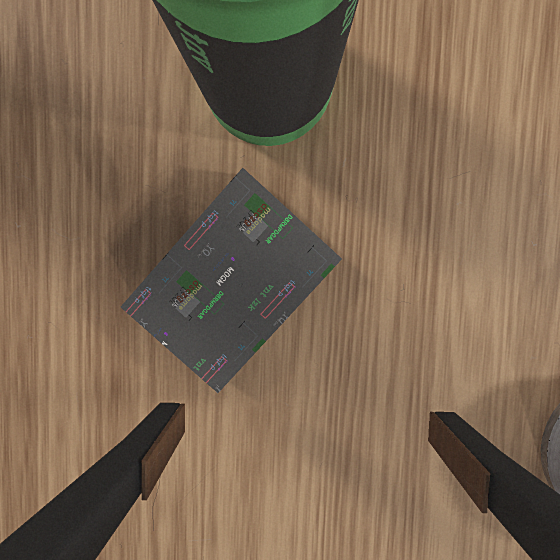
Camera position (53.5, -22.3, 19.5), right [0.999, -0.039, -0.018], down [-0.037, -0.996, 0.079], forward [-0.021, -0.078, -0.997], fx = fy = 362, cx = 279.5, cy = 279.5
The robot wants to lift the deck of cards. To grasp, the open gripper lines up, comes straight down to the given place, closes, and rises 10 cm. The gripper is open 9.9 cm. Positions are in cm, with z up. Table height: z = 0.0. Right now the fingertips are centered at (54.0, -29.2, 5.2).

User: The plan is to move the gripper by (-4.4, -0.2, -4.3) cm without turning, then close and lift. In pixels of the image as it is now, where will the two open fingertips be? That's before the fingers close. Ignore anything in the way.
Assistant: (125, 386) and (311, 393)

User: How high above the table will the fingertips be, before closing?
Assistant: 0.9 cm

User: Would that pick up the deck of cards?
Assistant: No
